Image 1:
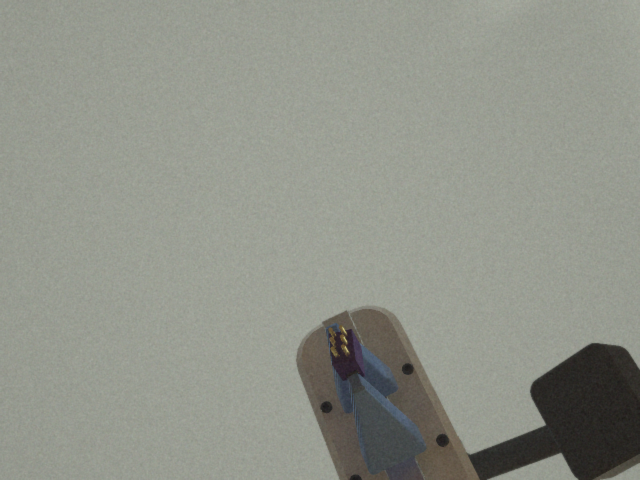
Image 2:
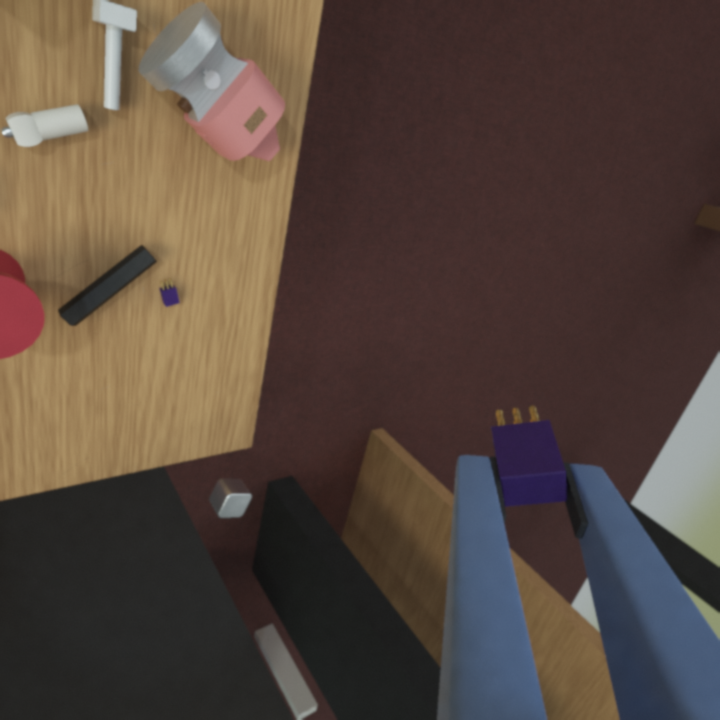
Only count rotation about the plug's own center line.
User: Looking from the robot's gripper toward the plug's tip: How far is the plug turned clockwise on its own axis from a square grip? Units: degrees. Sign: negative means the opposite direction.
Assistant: -15
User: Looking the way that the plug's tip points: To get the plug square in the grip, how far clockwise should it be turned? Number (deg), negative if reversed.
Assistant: 15
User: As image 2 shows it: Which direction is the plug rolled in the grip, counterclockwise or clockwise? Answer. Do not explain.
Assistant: Counterclockwise
